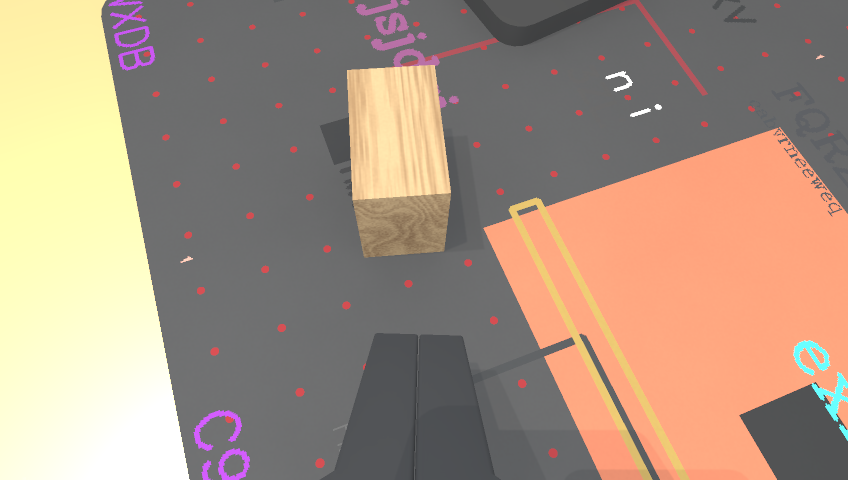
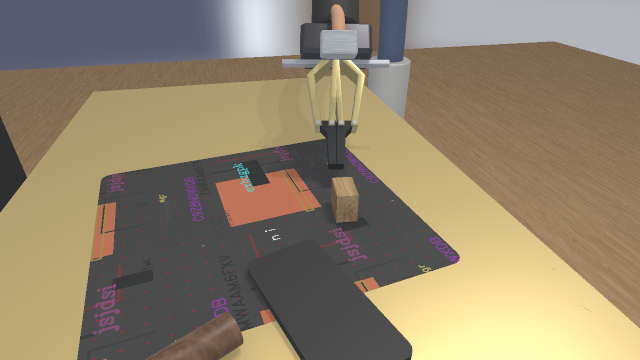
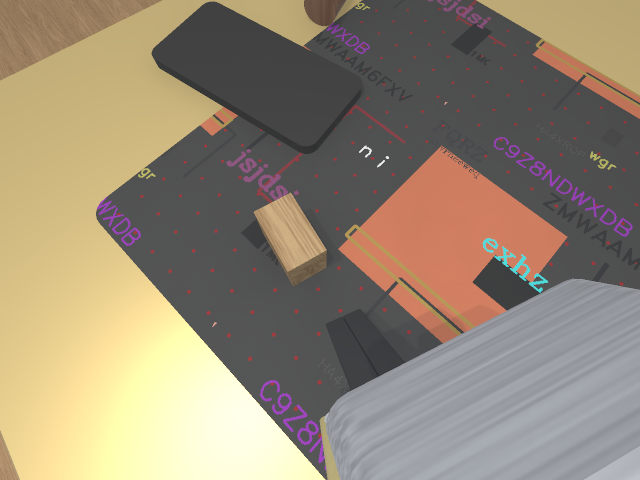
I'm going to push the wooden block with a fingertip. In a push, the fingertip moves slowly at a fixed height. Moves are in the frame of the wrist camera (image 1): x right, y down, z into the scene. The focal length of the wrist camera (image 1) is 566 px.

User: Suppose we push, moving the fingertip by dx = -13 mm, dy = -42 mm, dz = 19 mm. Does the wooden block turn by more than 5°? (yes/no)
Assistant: yes
